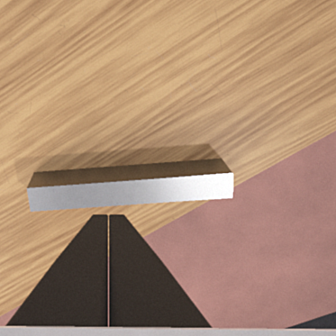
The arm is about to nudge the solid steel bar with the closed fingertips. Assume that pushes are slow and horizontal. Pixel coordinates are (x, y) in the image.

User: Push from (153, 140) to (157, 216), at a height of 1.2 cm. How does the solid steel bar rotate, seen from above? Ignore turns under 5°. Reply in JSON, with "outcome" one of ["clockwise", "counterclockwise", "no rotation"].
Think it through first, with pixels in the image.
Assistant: In the image, it goes mostly down.
The center of mass is at (128, 184).
The push's line passes right of the center of mass.
Pushing down, right of the center of mass, turns it clockwise.
Answer: {"outcome": "clockwise"}
